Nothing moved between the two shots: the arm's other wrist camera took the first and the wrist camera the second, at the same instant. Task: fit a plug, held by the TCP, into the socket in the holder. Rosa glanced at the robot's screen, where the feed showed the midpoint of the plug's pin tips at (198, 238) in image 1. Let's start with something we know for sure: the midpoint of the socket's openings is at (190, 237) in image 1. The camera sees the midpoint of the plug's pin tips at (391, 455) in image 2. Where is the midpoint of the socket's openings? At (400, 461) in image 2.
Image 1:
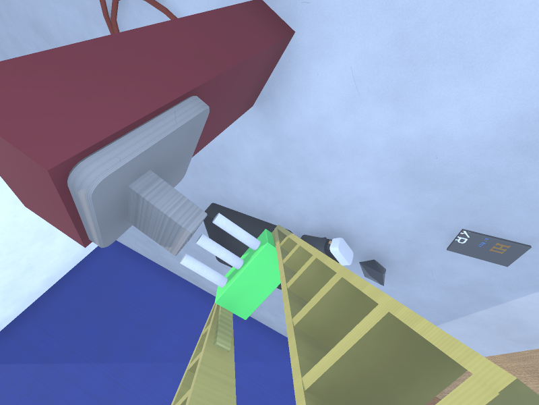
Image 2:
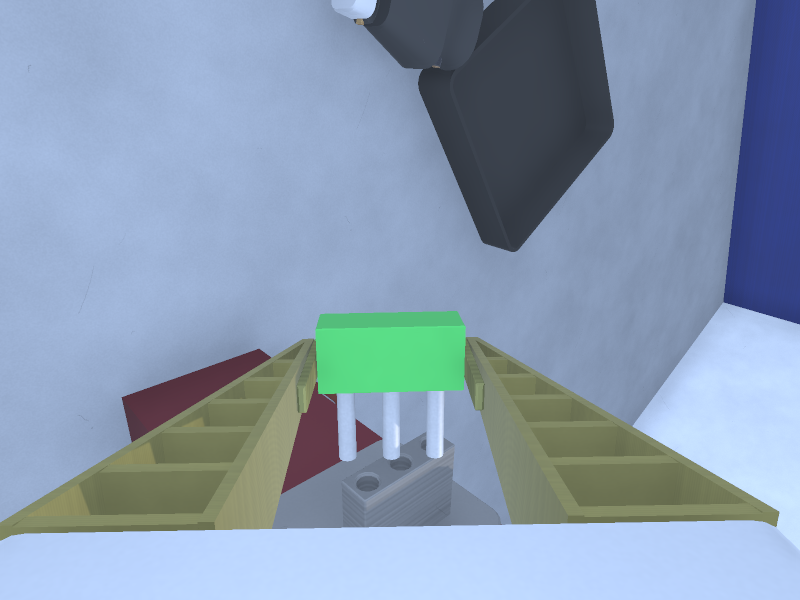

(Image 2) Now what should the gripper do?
Swing the plug's rear end 7.9 degrees towards the camera, pivoting on its leading end. Turn it 39.4 degrees counterclockwise, as seen from its rear end. Shift the plug 2.6 mm right and 1.2 mm away from the camera. Then slide it straight in.
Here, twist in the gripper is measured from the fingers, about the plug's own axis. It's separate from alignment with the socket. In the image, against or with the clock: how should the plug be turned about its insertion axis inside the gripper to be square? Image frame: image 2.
with the clock
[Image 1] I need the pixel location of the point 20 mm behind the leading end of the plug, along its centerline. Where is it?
(237, 262)
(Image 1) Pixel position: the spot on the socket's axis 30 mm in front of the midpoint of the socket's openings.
(244, 278)
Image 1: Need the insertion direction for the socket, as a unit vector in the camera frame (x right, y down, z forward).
[-0.77, -0.63, -0.14]
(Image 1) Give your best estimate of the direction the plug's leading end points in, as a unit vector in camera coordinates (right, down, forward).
[-0.77, -0.58, -0.27]
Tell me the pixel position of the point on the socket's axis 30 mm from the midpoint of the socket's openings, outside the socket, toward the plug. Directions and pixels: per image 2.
(402, 368)
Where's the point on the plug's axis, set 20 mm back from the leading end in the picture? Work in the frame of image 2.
(390, 388)
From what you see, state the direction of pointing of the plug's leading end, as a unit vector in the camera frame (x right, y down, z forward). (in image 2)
[0.01, 0.96, 0.27]
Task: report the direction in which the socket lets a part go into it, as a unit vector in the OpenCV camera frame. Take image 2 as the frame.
[-0.01, 0.92, 0.40]
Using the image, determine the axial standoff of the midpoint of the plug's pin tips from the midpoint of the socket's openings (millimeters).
3.1
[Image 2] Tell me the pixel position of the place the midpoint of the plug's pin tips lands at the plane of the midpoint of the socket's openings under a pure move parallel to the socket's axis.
(391, 464)
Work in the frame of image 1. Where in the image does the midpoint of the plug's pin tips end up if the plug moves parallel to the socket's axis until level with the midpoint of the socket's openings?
(192, 233)
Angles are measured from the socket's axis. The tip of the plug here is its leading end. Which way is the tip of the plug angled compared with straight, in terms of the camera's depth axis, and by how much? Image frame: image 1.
Toward the camera, 6.6°
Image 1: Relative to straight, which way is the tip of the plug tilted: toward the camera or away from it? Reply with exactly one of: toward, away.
toward
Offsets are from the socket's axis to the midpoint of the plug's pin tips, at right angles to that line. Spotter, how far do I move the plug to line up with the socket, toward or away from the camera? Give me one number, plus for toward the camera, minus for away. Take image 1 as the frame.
-2.2 mm
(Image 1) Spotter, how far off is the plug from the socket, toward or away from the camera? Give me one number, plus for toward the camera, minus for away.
+2.2 mm
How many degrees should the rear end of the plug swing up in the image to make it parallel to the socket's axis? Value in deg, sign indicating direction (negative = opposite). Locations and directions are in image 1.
-4.5
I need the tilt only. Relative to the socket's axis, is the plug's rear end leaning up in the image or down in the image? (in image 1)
Up
